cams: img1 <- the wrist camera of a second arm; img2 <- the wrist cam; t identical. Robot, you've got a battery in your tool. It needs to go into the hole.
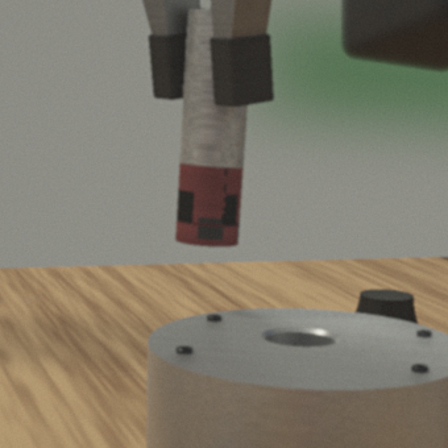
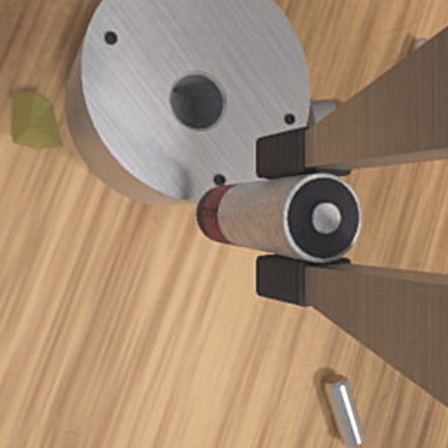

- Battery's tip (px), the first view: (206, 243)
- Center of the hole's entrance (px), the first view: (300, 336)
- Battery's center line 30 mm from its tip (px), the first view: (213, 138)
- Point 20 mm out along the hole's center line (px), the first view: (303, 264)
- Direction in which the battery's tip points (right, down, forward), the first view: [-0.08, 0.98, 0.19]
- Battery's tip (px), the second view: (223, 214)
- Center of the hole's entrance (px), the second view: (198, 101)
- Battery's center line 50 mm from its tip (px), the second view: (291, 216)
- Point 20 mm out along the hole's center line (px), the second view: (219, 88)
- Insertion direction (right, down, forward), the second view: [-0.41, 0.00, 0.91]
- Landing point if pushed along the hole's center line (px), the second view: (202, 214)
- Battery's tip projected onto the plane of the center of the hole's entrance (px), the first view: (204, 309)

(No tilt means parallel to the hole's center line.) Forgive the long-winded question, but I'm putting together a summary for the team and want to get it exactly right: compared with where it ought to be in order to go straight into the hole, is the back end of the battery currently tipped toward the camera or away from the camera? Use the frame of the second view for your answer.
Toward

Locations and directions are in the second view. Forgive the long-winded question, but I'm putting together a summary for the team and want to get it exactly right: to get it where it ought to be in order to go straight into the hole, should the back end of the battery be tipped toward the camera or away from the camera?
Away

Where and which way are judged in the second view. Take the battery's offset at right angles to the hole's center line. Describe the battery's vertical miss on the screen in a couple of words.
Too far down

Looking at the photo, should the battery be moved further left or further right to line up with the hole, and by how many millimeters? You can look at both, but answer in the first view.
Further right, 27.2 mm

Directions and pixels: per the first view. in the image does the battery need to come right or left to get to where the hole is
right

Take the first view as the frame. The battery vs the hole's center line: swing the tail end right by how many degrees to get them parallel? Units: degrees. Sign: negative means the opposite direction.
-2

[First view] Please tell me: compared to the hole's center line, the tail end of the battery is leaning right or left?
Right
